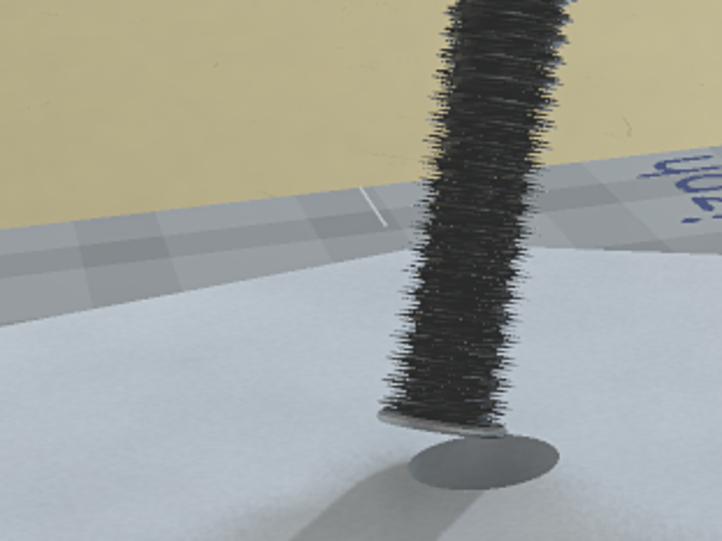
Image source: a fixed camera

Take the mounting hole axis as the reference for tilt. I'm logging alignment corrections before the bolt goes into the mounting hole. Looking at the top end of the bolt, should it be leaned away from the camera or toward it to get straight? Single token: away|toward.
toward
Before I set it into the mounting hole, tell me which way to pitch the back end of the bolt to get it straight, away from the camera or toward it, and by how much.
Toward the camera by 16°
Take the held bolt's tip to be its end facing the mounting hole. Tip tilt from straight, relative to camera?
16° toward the camera.
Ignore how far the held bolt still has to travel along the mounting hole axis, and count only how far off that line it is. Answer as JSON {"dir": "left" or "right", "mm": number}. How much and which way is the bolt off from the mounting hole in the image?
{"dir": "left", "mm": 4}
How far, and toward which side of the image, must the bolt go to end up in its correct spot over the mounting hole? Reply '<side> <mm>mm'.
right 4mm
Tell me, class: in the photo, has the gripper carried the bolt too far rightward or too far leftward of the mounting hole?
It has carried it too far leftward.
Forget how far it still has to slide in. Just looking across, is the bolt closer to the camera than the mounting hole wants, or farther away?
closer
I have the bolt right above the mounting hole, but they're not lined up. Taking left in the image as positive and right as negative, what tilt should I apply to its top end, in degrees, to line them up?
13°
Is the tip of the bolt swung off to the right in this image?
No.
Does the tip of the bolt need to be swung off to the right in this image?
Yes.
